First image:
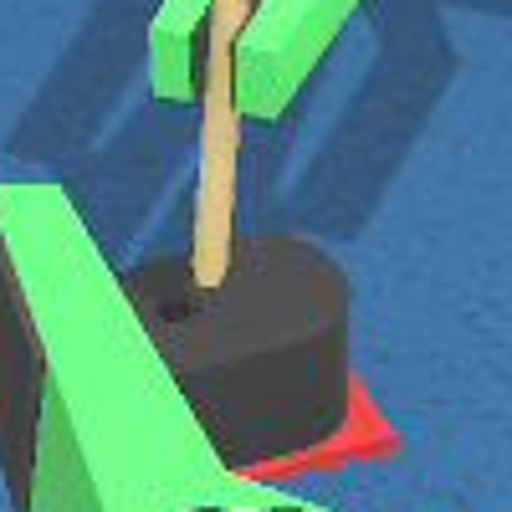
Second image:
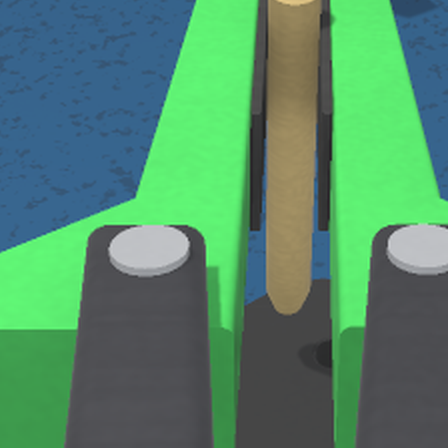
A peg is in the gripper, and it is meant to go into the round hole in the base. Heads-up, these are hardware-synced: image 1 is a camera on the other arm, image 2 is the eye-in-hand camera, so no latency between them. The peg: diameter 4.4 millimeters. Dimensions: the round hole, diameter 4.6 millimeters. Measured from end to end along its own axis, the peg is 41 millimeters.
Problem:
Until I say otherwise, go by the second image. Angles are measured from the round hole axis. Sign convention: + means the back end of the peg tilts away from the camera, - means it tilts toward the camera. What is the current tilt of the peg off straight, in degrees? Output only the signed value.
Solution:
-15
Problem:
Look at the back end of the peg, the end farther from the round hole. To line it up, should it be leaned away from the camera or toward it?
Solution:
Away
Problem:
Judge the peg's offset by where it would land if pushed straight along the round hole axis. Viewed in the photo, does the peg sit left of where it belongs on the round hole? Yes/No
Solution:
Yes
